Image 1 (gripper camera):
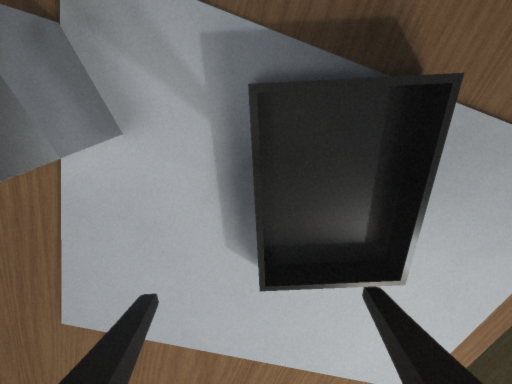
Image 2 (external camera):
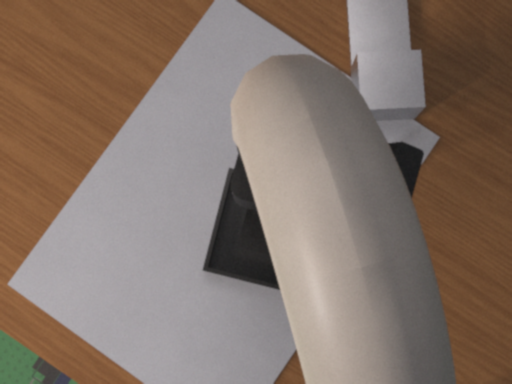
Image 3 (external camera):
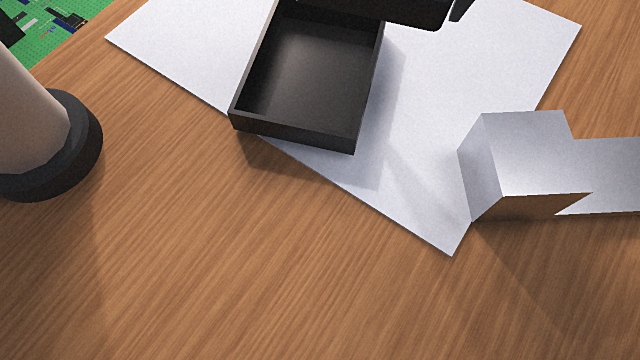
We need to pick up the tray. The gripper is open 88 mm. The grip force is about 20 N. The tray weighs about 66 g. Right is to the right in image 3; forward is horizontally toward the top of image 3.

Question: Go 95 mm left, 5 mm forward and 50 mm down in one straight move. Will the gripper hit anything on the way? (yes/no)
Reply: no
